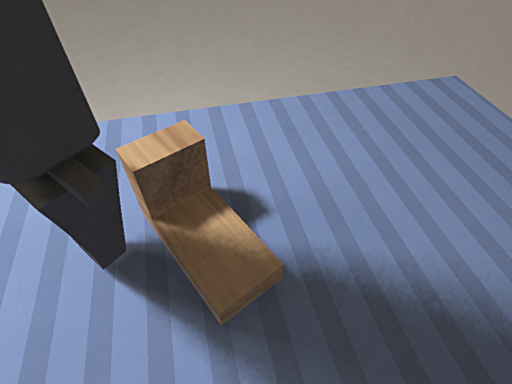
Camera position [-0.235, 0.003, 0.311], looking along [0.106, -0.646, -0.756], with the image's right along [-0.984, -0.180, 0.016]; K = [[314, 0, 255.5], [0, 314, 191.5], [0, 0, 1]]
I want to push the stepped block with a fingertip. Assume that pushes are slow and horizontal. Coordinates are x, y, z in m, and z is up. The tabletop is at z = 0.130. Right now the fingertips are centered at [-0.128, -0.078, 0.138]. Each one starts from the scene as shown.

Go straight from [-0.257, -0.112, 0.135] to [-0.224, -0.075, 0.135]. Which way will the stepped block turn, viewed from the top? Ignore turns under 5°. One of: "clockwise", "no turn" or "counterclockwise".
clockwise

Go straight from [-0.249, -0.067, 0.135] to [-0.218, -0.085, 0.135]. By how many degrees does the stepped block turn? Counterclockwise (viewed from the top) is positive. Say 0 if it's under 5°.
0

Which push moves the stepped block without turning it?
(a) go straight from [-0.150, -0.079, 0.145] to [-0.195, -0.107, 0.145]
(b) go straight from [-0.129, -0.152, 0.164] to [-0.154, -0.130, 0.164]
(b)
